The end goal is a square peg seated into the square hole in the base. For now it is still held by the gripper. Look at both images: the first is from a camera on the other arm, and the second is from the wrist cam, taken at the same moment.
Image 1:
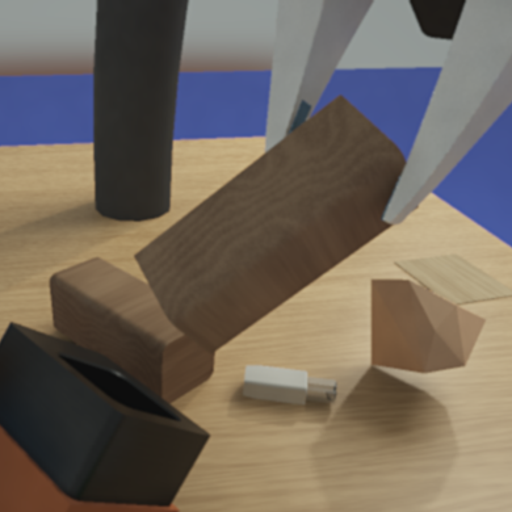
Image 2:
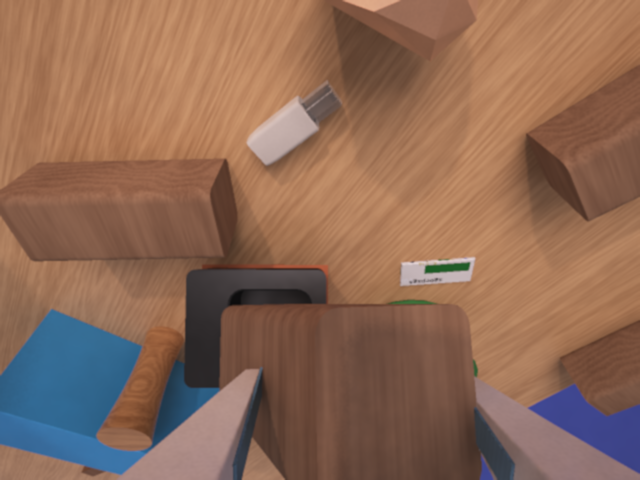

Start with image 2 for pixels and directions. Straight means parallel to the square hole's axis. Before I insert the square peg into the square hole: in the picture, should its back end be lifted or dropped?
Dropped

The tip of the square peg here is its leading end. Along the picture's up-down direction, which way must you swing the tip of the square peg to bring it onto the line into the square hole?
Upward

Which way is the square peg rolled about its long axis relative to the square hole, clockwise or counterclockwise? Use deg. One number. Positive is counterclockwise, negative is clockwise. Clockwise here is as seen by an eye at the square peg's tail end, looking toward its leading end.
0

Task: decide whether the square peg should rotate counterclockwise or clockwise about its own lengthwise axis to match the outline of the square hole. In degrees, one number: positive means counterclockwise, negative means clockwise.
0

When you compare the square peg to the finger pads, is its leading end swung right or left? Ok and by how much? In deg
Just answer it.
left, 24°

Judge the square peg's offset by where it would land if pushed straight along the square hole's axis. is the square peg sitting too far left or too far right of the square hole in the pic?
too far right

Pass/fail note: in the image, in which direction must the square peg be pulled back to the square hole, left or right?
Left

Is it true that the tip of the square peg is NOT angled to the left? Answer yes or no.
no

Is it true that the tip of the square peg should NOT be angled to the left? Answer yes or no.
yes
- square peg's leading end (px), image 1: [173, 305]
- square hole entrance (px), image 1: [119, 386]
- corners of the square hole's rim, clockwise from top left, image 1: [51, 349], [119, 372], [185, 422], [119, 404]
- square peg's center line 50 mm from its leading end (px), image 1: [275, 229]
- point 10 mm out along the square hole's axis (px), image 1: [131, 365]
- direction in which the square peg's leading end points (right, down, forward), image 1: [-0.78, 0.58, 0.21]
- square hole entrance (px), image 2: [269, 331]
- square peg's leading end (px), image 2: [265, 350]
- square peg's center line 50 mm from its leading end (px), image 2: [311, 368]
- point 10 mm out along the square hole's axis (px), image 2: [267, 335]
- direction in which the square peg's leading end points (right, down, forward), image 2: [-0.42, 0.16, 0.89]
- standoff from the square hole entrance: 40 mm
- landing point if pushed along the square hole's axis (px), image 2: [275, 331]
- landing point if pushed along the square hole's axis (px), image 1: [124, 390]
